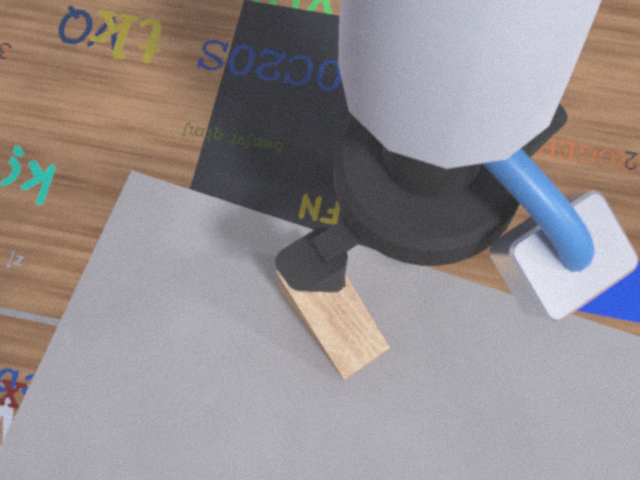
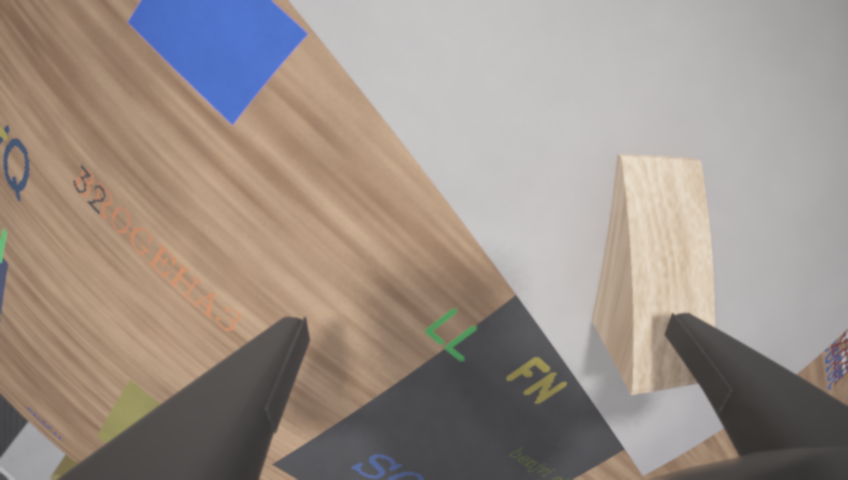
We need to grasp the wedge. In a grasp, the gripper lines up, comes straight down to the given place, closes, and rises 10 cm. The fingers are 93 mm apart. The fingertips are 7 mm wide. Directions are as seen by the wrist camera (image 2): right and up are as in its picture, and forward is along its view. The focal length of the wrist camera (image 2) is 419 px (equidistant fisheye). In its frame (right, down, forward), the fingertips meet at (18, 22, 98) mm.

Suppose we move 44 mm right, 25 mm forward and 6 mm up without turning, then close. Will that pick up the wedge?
Yes.
